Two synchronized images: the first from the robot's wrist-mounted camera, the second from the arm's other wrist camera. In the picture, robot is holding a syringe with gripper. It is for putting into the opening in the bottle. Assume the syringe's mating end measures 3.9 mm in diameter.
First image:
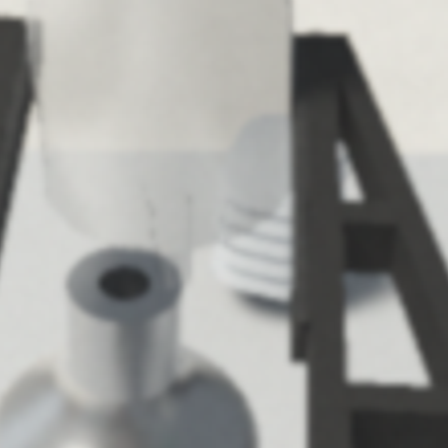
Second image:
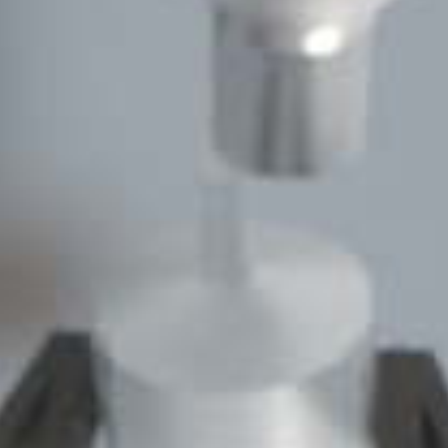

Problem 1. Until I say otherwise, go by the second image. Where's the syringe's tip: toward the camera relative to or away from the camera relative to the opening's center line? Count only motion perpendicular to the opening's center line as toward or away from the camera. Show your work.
The second image: tip at (221, 172), opening at (287, 139)
The first image: tip at (174, 278), opening at (124, 283)
Let g be the gap along the axis, d the offset away from the second image's camera, and s the offset to the right in the second image
s ≈ -5.1 mm
In the second image it looks 2.8 mm out along the axis: 0.86 g - 0.51 d - 0.01 s = 2.8
In the first image it looks 0.5 mm out along the axis: 0.75 g + 0.65 d + 0.08 s = 0.5
Solving: g = 2.4 mm, d = -1.4 mm
Final answer: Toward

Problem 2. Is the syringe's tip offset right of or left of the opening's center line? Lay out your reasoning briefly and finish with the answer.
Tip at (221, 172), opening at (287, 139)
Gap along the axis ≈ 2.3 mm
Pushed straight in, it lands at (221, 146)
Its miss has a component of 66.0 px left
Scale that way ≈ 13.06 px/mm
Offset = 66.0 / 13.06 = 5.1 mm
Final answer: Left

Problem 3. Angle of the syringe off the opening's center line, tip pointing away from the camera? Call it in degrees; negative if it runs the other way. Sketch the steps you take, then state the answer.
Tip at (221, 172)
20 mm back along its center line: (235, 373)
If it were straight, that would be at (219, 375)
The difference has a component of 2.7 px away from the camera
At about 7.4 px/mm, that's 2.7 / 7.4 = 0.4 mm
Its tail end leans asin(0.4 / 20) = 1° that way, so its tip points toward the camera
Final answer: -1

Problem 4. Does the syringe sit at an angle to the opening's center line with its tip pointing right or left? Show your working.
Tip at (221, 172)
20 mm back along its center line: (235, 373)
If it were straight, that would be at (219, 375)
The difference has a component of 16.5 px right
At about 11.88 px/mm, that's 16.5 / 11.88 = 1.4 mm
Its tail end leans asin(1.4 / 20) = 4° that way, so its tip points left
Final answer: Left

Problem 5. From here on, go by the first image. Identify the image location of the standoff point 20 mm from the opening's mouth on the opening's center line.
(126, 118)

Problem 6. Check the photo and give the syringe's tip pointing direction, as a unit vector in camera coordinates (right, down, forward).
[0.04, 0.85, 0.52]

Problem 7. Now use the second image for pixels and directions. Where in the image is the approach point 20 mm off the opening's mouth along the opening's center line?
(280, 345)

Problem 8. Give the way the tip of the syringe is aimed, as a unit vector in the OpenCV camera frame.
[-0.05, -0.78, -0.63]

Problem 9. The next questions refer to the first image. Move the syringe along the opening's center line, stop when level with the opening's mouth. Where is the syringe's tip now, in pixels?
(173, 296)

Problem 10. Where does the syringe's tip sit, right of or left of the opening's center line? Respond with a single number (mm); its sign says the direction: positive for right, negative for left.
4.9

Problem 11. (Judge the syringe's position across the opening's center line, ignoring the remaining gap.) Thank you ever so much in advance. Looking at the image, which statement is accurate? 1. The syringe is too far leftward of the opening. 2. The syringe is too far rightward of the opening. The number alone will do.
2
